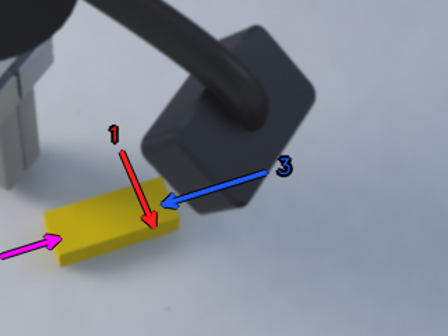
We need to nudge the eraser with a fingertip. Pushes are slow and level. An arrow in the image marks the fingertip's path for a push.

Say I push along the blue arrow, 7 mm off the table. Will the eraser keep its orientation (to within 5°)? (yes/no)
yes
